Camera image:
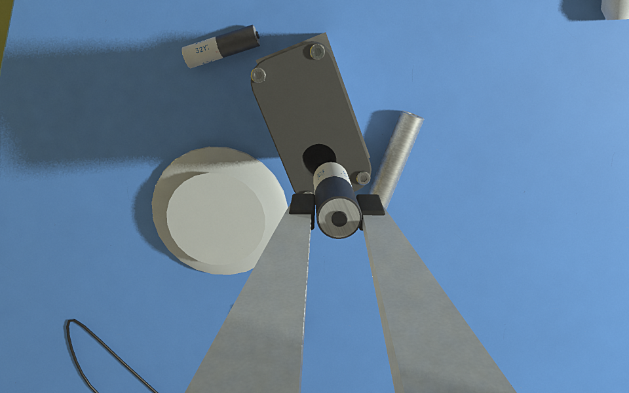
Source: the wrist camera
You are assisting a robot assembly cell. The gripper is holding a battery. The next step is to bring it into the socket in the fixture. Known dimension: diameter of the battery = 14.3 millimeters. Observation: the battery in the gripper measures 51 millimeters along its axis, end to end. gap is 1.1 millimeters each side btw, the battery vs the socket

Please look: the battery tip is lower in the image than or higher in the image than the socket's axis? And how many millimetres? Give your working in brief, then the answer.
Tip at (330, 178), socket at (319, 161)
Gap along the axis ≈ 29.6 mm
Pushed straight in, it lands at (329, 161)
Its miss has a component of 0.1 px toward the bottom of the picture
Scale that way ≈ 2.06 px/mm
Offset = 0.1 / 2.06 = 0.0 mm
=> 0.0 mm
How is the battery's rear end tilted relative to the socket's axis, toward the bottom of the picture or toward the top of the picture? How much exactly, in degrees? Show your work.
Tip at (330, 178)
50 mm back along its center line: (339, 218)
If it were straight, that would be at (332, 223)
The difference has a component of 5.6 px toward the top of the picture
At about 2.97 px/mm, that's 5.6 / 2.97 = 1.9 mm
Its rear end leans asin(1.9 / 50) = 2° that way, so its tip points toward the bottom of the picture
=> Up, 2°
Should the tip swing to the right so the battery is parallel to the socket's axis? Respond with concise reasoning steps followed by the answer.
Tip at (330, 178)
50 mm back along its center line: (339, 218)
If it were straight, that would be at (332, 223)
The difference has a component of 6.2 px to the right
At about 3.19 px/mm, that's 6.2 / 3.19 = 1.9 mm
Its rear end leans asin(1.9 / 50) = 2° that way, so its tip points to the left
=> Yes
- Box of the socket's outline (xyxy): [301, 143, 336, 177]
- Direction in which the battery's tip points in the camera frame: [-0.02, -0.28, 0.96]
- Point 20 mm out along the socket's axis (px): (318, 172)
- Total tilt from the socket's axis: 3°
